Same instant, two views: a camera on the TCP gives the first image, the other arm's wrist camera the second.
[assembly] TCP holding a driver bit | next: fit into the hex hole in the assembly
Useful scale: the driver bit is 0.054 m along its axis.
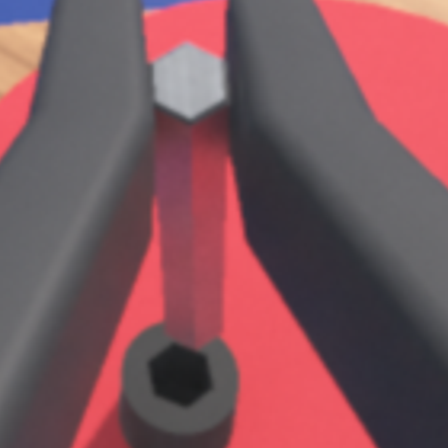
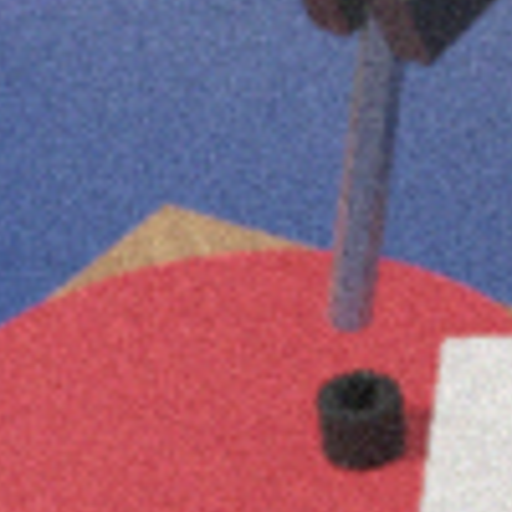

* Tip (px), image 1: (192, 317)
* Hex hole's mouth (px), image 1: (180, 374)
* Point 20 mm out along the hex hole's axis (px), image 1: (190, 266)
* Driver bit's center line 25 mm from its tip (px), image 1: (191, 225)
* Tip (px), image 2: (348, 324)
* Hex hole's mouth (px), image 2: (359, 395)
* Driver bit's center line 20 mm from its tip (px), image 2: (365, 187)
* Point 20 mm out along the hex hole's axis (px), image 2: (345, 271)
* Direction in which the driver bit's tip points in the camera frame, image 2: [-0.15, 0.87, 0.47]
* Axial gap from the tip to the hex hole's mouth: 11 mm
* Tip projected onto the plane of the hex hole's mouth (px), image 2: (356, 393)
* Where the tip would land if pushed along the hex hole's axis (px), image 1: (186, 376)

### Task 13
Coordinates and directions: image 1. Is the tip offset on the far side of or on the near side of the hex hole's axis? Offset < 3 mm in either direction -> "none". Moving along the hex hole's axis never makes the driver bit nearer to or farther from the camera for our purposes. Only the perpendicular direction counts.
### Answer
none

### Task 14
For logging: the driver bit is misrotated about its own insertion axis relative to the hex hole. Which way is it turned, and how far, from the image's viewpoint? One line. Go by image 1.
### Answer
clockwise 7 degrees

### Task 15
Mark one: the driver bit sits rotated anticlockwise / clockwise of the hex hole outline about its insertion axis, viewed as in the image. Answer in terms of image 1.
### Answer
clockwise

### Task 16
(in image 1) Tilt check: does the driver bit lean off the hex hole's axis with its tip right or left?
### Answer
Right

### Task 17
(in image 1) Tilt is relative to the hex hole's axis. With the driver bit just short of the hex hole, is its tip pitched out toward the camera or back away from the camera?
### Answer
Back away from the camera

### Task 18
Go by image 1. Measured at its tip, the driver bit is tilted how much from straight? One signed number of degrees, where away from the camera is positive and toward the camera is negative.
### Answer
+13°

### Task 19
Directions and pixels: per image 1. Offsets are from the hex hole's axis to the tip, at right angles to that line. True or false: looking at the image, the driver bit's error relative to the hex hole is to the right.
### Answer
True

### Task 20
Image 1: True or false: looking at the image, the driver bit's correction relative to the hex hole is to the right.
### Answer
False
